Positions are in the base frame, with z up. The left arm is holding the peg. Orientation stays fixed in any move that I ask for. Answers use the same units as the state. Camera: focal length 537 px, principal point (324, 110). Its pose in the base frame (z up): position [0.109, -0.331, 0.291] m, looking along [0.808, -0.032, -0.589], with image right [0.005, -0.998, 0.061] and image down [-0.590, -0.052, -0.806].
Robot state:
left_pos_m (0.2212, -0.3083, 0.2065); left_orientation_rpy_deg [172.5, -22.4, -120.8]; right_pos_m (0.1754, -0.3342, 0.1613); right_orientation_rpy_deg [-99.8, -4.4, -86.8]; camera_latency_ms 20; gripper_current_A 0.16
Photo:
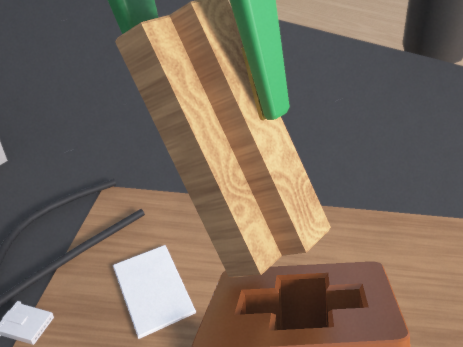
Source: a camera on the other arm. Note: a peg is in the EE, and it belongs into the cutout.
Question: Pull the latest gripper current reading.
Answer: 0.16 A
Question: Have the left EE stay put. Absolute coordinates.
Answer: (0.2212, -0.3083, 0.2065)
